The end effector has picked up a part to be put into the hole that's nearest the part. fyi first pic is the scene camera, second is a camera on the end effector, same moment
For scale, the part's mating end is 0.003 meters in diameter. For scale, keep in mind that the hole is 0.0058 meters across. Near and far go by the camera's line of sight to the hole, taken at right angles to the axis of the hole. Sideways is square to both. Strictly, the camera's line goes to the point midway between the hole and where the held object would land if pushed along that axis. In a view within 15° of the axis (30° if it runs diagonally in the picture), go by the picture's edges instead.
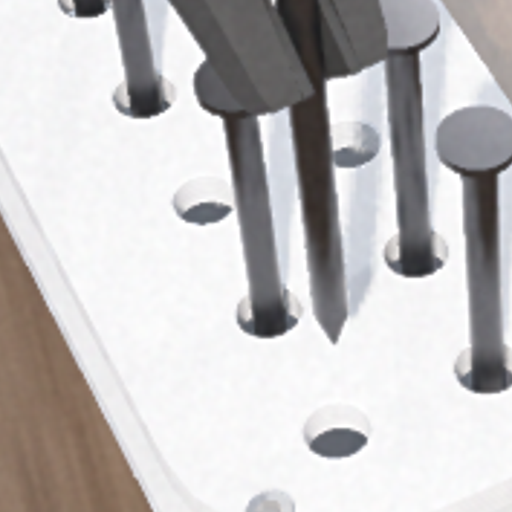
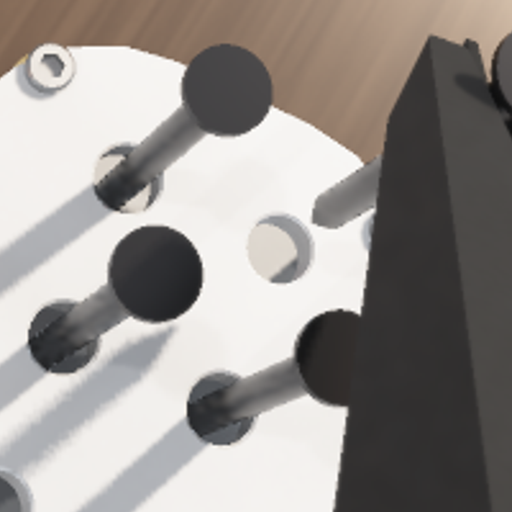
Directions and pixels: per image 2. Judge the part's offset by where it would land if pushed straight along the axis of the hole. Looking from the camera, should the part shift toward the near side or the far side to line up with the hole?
Far side
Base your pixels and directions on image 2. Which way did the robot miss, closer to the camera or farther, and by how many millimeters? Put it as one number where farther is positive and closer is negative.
-0.6 mm
